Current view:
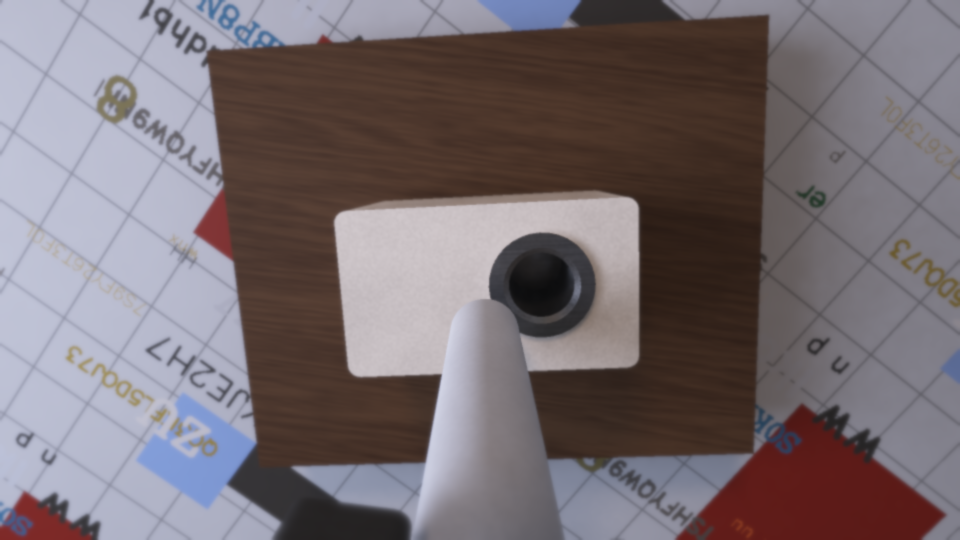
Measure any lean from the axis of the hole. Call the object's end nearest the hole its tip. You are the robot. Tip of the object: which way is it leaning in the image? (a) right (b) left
b
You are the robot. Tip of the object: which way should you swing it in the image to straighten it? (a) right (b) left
a
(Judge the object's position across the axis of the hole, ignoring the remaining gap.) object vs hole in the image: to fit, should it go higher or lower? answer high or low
high
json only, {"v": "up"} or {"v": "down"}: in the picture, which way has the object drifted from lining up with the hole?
{"v": "down"}
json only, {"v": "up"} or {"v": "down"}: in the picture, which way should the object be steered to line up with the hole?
{"v": "up"}
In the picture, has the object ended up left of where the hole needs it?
Yes
